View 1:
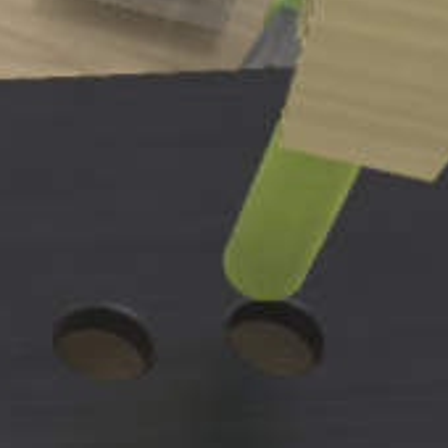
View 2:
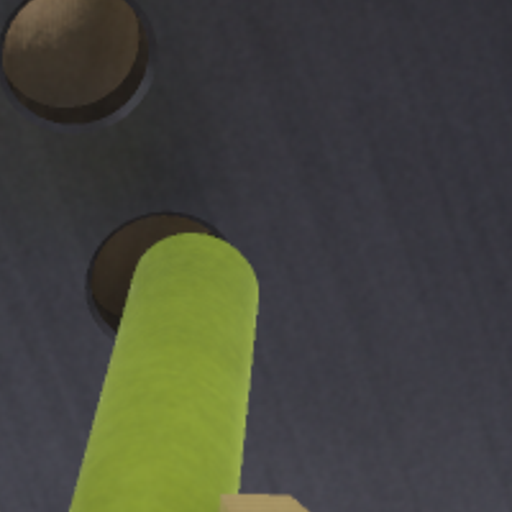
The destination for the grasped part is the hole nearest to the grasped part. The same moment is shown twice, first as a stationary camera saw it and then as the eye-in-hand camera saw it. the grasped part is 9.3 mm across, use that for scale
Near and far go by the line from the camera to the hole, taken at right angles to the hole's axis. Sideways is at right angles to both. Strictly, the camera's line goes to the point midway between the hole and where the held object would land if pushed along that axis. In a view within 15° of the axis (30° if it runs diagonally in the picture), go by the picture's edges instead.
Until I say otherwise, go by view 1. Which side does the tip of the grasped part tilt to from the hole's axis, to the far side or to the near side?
far side

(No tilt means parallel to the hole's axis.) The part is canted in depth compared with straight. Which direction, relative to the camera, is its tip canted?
Away from the camera
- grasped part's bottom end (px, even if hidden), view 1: (262, 269)
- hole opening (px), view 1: (276, 332)
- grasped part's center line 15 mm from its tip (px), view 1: (290, 209)
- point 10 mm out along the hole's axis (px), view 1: (299, 278)
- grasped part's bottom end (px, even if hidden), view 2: (195, 285)
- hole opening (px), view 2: (163, 284)
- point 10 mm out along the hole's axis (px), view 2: (187, 337)
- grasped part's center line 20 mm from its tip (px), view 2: (173, 402)
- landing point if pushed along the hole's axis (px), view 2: (171, 236)
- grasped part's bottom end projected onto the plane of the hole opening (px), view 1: (242, 321)
